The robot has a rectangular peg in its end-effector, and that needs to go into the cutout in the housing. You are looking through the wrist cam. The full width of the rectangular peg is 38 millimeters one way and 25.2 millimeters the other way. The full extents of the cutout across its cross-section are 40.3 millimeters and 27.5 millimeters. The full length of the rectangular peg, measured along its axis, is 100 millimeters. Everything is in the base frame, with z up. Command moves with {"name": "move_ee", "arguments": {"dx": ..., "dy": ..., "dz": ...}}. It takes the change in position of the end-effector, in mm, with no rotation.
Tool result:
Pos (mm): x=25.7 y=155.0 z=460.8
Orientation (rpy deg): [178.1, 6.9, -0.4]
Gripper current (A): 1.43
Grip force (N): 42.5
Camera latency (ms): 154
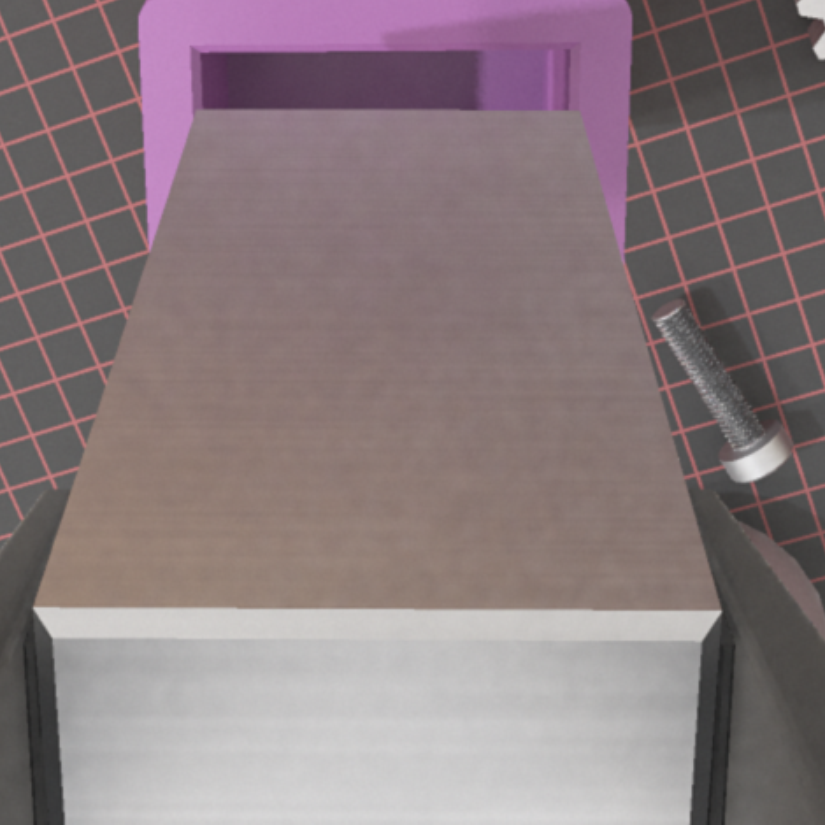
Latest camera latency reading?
154 ms
